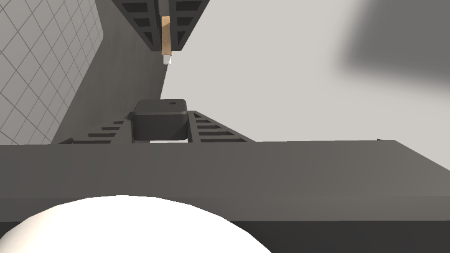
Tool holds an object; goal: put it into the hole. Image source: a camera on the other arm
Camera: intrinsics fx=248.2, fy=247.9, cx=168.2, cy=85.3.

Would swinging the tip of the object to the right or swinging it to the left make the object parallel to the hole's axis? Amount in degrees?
right, 2 deg
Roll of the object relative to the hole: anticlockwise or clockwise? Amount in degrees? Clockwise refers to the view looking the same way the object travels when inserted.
Hard to tell from this view: probably between 22 deg clockwise and 47 deg anticlockwise. I'd look again from closer, or from another side.
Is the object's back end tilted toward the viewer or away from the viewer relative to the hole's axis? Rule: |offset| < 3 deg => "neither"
away
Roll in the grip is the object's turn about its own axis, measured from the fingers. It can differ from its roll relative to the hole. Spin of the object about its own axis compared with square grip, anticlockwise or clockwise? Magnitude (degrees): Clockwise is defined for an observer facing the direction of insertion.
Unclear from this view: probably between 53 deg clockwise and 16 deg anticlockwise. I'd look again from closer, or from another side.
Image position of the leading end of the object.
(167, 64)
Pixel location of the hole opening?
(172, 103)
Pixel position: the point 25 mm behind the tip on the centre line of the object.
(167, 21)
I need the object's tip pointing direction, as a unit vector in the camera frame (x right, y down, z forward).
[0.00, 1.00, -0.03]
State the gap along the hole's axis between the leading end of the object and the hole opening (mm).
23.7 mm
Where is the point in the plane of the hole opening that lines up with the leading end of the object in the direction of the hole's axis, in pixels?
(168, 103)
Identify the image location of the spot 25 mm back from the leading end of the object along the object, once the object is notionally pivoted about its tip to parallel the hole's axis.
(165, 19)
